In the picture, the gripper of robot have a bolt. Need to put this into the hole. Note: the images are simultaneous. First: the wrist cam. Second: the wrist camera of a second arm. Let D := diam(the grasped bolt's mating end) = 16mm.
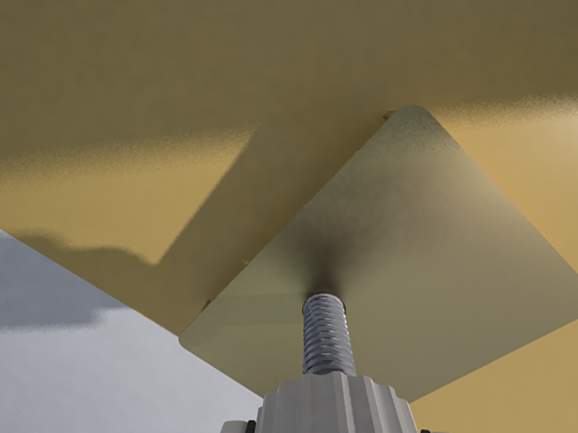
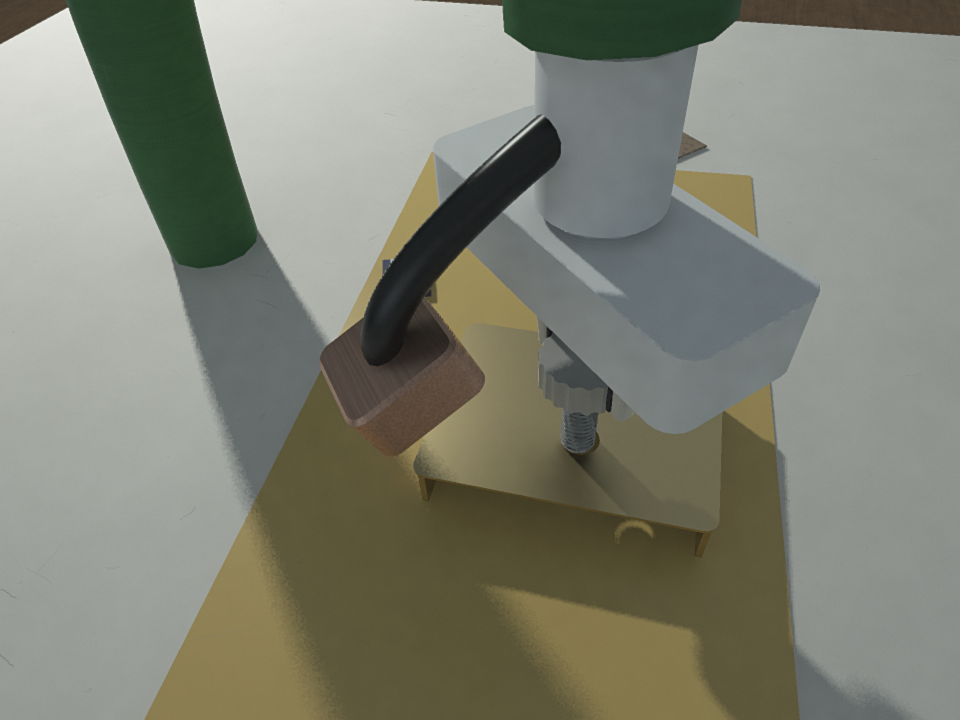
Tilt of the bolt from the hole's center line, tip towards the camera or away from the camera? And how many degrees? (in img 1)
towards, 1.5°
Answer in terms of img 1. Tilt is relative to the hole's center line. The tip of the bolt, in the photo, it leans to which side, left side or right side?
left
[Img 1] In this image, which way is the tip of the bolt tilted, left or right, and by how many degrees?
Left, 1.7 degrees
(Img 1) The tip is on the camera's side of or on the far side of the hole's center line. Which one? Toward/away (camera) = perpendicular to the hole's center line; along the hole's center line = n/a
camera's side
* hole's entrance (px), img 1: (323, 311)
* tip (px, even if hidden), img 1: (323, 308)
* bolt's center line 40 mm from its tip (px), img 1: (333, 424)
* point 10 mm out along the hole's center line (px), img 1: (324, 330)
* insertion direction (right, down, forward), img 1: [0.10, -0.40, 0.91]
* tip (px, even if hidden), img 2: (577, 440)
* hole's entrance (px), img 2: (580, 439)
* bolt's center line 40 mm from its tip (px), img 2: (583, 379)
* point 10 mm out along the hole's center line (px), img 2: (581, 425)
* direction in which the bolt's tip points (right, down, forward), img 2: [0.04, 0.72, 0.70]
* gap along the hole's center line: 0.4 mm
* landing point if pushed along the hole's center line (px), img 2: (577, 441)
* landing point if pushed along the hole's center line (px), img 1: (323, 307)
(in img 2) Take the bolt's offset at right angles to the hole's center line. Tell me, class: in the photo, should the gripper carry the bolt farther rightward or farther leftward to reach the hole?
It should carry it farther rightward.
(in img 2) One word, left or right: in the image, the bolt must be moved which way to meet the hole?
right
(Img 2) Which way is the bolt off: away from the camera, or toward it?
toward
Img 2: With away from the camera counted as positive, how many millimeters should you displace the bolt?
1.2 mm
